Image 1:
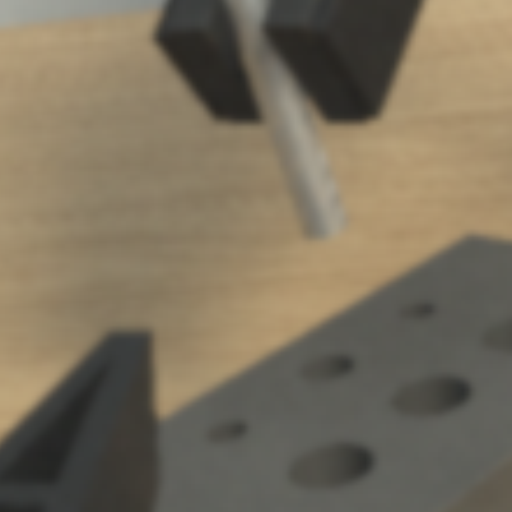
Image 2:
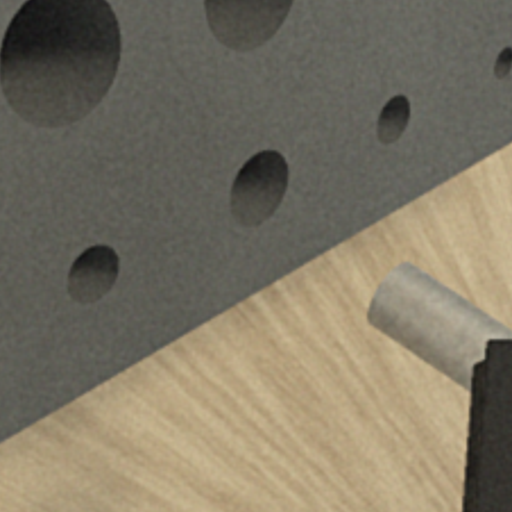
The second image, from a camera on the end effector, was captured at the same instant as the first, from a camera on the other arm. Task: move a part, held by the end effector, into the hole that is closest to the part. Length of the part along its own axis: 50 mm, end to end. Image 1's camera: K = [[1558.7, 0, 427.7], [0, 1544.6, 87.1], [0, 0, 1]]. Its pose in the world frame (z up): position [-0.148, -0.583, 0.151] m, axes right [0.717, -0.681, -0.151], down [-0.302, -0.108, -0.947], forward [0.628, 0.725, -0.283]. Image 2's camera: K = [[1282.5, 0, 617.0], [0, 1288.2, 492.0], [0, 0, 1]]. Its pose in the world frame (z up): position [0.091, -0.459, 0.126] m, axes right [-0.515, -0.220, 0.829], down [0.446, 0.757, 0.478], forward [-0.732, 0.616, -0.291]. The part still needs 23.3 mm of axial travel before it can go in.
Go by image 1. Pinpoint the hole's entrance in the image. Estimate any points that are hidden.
(327, 367)
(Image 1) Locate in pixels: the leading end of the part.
(326, 231)
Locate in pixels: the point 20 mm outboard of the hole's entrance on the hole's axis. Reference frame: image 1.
(307, 260)
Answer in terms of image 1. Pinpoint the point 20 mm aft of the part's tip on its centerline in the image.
(289, 120)
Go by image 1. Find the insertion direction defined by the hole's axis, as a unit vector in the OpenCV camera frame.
[0.15, 0.95, 0.28]
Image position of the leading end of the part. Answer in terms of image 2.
(391, 293)
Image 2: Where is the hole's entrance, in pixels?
(259, 188)
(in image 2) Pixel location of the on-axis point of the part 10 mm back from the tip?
(467, 345)
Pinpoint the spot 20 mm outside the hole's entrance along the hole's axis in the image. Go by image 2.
(397, 264)
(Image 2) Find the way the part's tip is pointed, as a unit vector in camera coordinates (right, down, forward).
[-0.82, -0.55, 0.15]
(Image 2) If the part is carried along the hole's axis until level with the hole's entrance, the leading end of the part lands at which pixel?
(226, 202)
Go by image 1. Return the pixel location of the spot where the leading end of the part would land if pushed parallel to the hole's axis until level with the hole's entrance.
(349, 355)
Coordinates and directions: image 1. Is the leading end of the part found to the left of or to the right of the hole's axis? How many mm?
4.0 mm right
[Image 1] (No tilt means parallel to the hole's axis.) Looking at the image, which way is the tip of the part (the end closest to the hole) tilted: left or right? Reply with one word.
right
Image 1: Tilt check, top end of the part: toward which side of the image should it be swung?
Right
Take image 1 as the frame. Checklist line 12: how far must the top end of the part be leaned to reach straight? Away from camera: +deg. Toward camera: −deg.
-4.7°
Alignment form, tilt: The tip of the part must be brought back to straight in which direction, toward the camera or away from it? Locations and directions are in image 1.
The tip must be brought back 4.7° away from the camera.
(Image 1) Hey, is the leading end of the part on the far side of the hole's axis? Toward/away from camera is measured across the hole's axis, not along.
yes
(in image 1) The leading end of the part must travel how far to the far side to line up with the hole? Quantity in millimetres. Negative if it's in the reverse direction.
-3.0
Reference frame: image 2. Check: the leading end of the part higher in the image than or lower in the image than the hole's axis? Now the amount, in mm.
3.0 mm lower
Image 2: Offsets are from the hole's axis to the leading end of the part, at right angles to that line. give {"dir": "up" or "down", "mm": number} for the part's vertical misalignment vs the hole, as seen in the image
{"dir": "down", "mm": 3.0}
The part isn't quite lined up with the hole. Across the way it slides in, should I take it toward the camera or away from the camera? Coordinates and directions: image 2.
away
